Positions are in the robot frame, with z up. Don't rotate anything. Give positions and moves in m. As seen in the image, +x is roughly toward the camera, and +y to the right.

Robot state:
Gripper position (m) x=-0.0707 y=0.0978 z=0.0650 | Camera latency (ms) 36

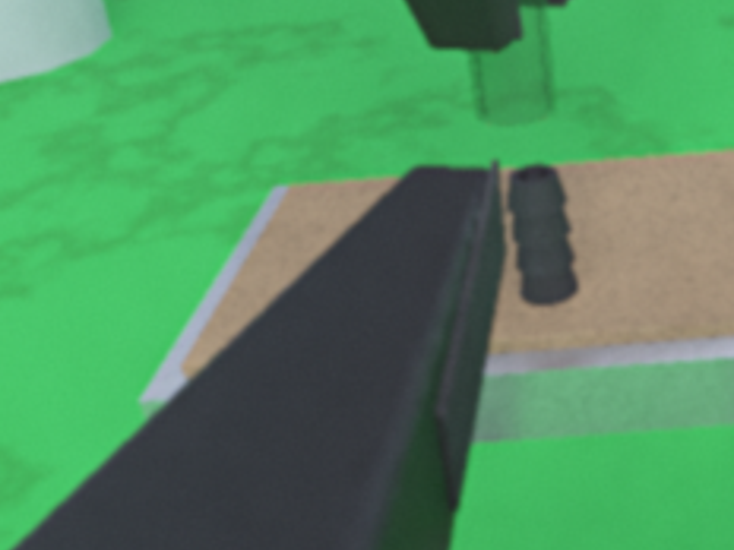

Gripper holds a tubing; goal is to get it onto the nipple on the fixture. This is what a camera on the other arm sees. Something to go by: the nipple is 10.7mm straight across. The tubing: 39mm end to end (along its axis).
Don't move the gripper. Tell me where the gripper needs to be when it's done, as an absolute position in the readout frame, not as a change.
x=-0.0707 y=0.0978 z=0.0650
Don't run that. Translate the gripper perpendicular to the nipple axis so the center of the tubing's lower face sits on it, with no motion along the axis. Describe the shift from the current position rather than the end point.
x=0.0045 y=0.0018 z=0.0000
